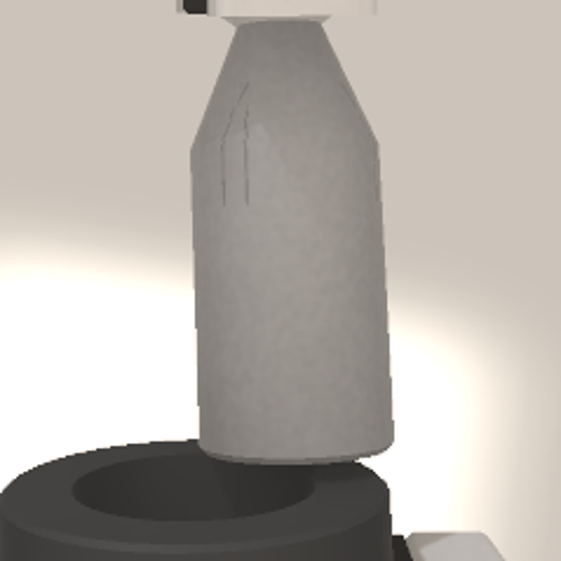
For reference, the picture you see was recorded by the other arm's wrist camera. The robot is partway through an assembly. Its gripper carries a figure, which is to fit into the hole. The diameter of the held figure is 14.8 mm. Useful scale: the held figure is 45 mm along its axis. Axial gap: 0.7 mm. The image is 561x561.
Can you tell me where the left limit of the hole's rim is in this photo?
(72, 486)
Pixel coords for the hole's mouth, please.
(193, 484)
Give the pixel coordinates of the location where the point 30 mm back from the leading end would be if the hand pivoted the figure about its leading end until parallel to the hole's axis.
(285, 51)
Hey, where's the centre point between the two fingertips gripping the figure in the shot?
(264, 13)
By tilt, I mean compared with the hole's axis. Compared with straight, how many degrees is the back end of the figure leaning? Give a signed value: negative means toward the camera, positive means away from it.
+5°
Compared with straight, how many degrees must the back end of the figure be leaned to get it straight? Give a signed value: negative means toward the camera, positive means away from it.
-5°
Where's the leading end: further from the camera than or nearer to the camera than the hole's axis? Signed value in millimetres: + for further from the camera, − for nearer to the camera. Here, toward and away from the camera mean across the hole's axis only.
7
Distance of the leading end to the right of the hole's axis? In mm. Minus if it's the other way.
8
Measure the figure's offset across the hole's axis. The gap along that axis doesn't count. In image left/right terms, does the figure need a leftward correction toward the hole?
Yes
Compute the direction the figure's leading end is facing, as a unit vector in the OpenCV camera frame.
[0.03, 0.98, -0.17]
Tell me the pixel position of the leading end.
(296, 448)
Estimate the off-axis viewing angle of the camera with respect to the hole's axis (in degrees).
75°
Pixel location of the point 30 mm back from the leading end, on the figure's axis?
(280, 54)
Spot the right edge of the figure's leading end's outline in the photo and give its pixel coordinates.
(387, 446)
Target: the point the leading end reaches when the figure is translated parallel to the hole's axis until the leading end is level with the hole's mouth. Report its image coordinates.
(297, 458)
